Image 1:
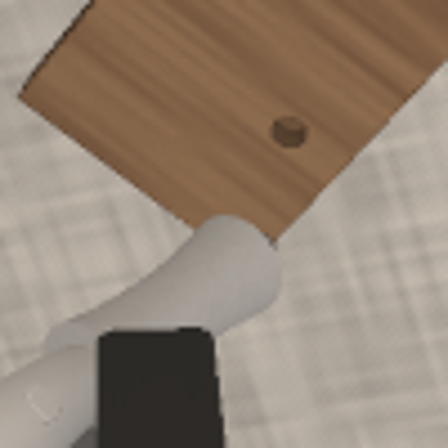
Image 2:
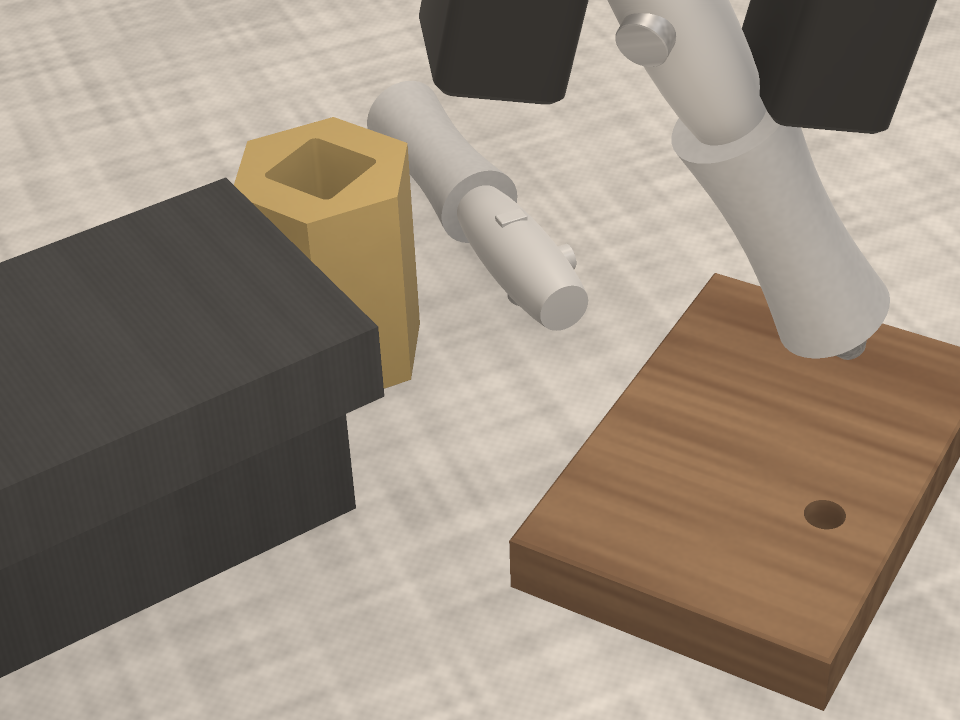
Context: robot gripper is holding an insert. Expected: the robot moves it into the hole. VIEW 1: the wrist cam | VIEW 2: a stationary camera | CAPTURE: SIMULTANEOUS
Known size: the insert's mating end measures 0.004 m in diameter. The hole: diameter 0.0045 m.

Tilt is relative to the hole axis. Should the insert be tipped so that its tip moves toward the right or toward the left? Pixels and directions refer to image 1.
Its tip should move toward the left.
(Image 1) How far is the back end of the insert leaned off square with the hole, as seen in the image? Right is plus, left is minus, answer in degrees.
-26°
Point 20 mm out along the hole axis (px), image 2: (842, 373)
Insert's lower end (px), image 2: (851, 348)
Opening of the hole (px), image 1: (289, 132)
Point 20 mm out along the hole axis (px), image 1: (268, 213)
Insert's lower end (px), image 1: (264, 244)
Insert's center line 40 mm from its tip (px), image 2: (691, 44)
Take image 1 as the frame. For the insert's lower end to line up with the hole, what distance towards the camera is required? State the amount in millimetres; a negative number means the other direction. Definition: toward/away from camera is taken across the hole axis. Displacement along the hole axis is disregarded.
+1.3
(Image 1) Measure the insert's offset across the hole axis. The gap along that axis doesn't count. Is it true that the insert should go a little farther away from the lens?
No
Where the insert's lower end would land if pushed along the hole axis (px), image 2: (829, 523)
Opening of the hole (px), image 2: (824, 514)
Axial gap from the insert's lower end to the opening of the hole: 24.4 mm
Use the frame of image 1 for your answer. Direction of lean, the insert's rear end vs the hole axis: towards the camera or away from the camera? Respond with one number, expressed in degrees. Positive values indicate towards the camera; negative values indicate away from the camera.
-5
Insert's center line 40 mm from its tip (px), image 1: (28, 419)
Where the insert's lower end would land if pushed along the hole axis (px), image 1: (289, 142)
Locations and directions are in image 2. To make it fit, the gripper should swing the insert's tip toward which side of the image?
Left
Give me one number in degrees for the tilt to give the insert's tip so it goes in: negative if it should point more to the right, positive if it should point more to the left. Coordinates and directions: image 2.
+25°
